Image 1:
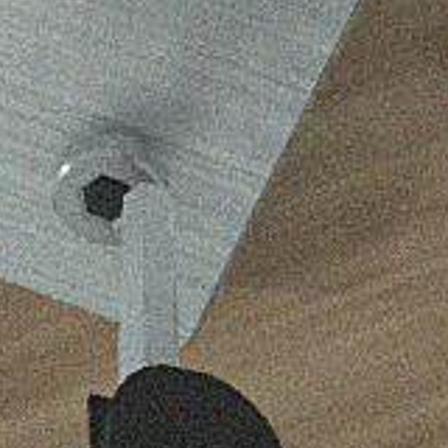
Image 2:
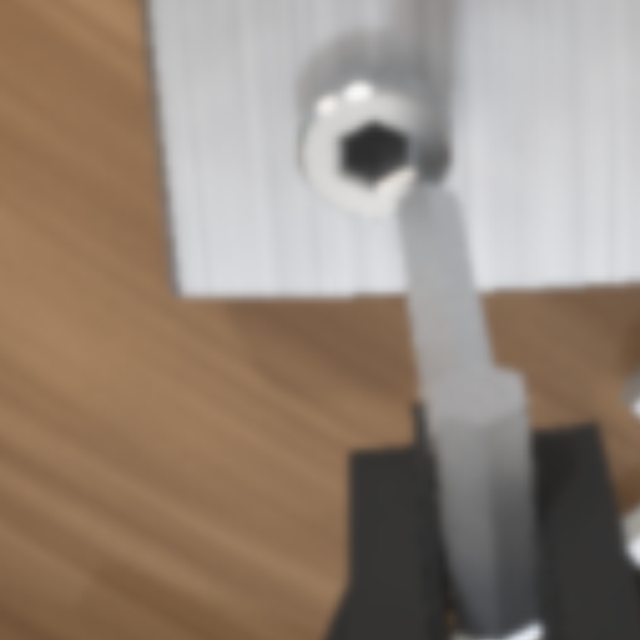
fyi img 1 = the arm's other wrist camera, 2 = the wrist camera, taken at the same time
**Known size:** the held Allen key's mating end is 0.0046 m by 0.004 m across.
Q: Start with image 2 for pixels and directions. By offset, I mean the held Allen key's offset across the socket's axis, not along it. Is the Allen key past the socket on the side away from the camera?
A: Yes

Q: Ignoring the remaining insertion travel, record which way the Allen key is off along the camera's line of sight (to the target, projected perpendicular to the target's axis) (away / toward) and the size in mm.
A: Away, 2.5 mm
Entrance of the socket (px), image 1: (107, 202)
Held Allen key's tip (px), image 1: (148, 203)
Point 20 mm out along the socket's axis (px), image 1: (94, 389)
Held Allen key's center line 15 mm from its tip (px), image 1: (149, 329)
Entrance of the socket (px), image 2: (375, 156)
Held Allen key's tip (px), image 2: (427, 209)
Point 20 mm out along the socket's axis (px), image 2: (370, 339)
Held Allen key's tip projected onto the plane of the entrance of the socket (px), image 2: (427, 188)
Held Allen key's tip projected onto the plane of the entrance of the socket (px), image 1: (148, 183)

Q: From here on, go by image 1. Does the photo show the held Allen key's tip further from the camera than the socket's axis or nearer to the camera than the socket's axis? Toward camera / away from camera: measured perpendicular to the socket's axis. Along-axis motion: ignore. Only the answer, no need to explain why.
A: Nearer

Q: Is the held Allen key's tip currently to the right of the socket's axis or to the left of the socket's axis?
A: Right

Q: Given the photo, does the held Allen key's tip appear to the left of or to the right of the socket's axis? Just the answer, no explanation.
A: Right
